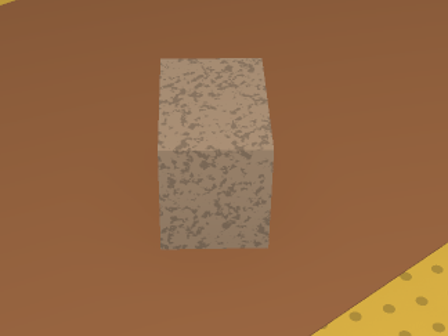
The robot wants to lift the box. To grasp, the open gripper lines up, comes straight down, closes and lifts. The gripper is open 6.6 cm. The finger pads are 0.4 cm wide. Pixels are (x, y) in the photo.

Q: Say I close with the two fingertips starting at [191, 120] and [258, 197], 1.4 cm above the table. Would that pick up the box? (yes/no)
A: no
